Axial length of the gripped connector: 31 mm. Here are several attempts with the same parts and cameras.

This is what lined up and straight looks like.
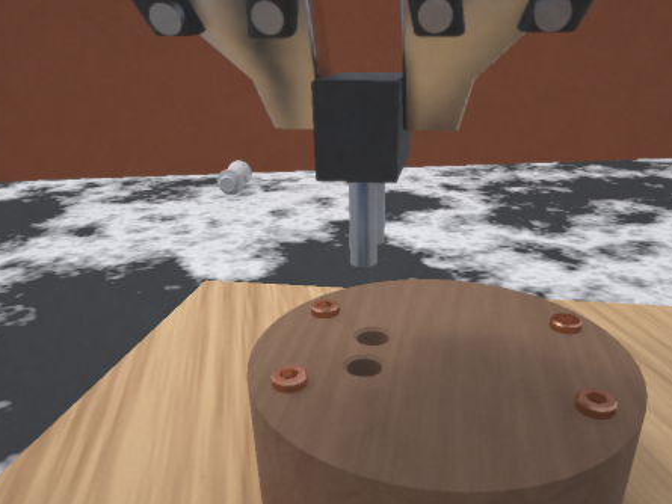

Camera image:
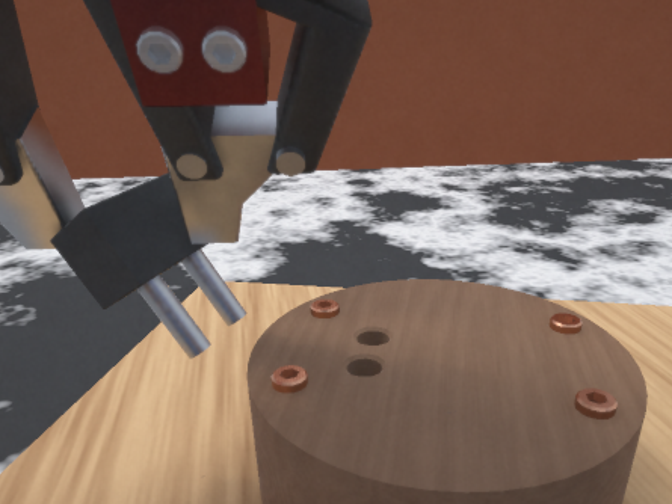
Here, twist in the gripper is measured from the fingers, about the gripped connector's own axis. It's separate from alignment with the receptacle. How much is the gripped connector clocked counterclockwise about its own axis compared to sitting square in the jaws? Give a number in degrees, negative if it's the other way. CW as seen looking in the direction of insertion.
-33.5
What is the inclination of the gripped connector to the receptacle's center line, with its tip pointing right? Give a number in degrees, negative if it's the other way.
29.7
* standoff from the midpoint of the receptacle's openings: 5.5 mm

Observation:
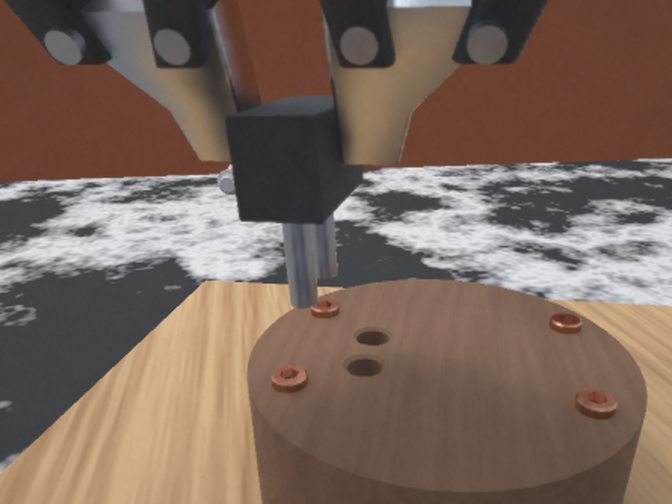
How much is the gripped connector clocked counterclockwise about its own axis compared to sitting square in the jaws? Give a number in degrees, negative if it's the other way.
-4.4
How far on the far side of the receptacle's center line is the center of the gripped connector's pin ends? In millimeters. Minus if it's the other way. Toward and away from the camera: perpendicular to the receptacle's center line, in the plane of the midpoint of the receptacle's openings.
-8.5
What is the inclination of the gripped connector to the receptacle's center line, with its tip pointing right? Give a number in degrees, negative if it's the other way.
1.8
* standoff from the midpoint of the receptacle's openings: 18.1 mm

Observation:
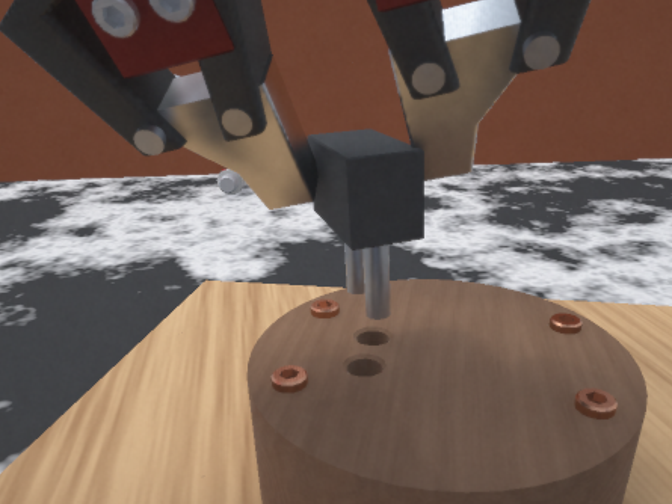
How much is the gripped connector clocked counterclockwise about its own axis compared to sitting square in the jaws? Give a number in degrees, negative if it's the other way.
27.6
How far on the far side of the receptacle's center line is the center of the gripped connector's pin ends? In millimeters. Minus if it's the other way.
0.0
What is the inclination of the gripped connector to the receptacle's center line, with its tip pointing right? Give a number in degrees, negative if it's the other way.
2.1
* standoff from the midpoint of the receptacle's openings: 11.1 mm

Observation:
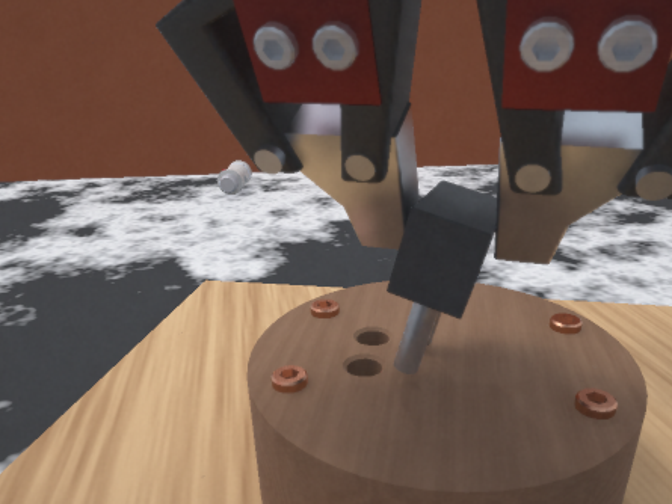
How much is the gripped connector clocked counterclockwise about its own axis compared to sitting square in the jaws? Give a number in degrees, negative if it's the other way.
0.3
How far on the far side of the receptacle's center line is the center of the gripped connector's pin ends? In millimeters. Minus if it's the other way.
-5.3
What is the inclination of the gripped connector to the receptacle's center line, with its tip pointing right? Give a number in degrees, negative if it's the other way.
-14.5
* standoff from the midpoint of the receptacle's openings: 2.6 mm

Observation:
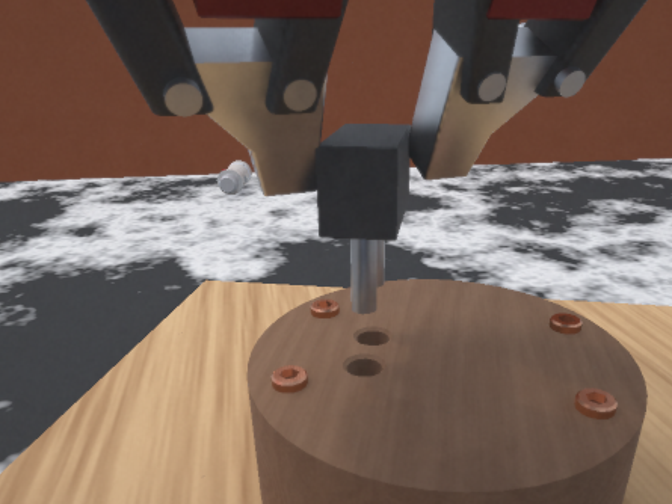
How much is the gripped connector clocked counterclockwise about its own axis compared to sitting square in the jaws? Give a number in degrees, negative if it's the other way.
-29.8
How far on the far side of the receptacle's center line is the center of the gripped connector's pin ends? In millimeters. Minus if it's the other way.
0.3
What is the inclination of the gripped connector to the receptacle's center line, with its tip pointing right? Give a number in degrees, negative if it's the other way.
-0.1
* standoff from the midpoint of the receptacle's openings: 12.2 mm

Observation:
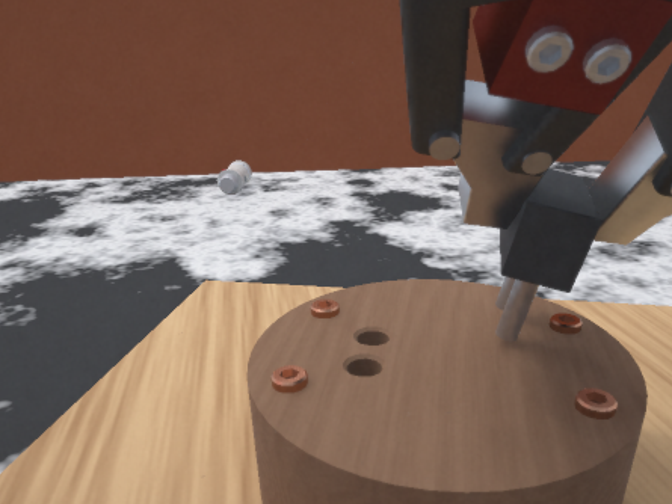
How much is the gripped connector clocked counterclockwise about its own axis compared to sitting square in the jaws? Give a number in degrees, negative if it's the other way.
-18.2
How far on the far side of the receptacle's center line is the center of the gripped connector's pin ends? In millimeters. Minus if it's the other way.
12.9
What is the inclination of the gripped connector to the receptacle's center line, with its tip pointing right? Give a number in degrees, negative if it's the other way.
-12.0
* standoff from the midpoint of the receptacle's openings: 2.3 mm

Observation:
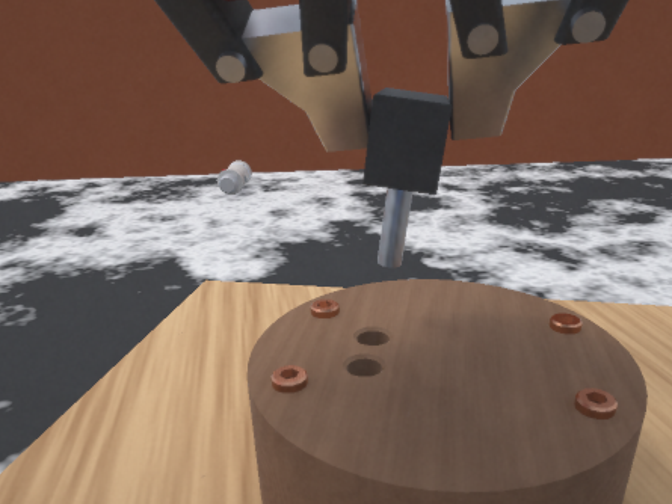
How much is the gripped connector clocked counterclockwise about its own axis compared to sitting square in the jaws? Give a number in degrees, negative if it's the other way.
0.4
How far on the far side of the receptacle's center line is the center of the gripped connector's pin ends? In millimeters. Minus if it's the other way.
8.2
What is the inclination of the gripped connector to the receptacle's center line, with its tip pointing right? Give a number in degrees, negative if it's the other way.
-7.3
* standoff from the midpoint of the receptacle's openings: 18.1 mm
